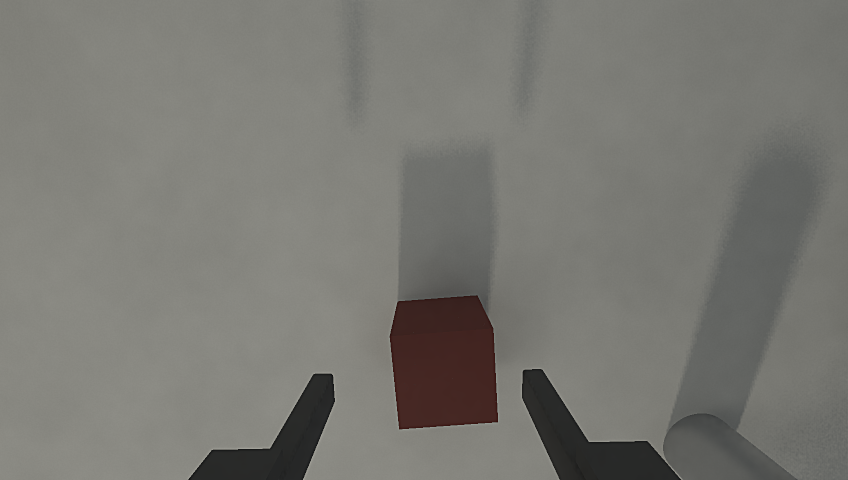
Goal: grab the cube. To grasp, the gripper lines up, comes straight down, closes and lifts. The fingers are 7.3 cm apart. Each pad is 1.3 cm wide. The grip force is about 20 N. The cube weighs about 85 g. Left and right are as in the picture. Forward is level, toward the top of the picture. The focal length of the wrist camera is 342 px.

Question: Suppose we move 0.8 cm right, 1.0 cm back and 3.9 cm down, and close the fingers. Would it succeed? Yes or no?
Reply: Yes

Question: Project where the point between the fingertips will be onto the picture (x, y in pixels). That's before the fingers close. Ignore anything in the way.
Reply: [443, 358]

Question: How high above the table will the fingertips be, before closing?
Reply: 2.5 cm
